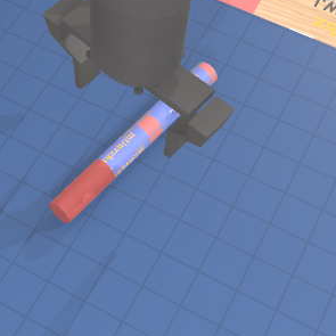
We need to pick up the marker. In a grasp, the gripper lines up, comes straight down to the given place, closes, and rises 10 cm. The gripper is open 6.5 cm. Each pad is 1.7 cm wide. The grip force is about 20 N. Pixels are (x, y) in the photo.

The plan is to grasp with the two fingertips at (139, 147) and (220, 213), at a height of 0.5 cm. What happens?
A finger hits the marker on the way in.
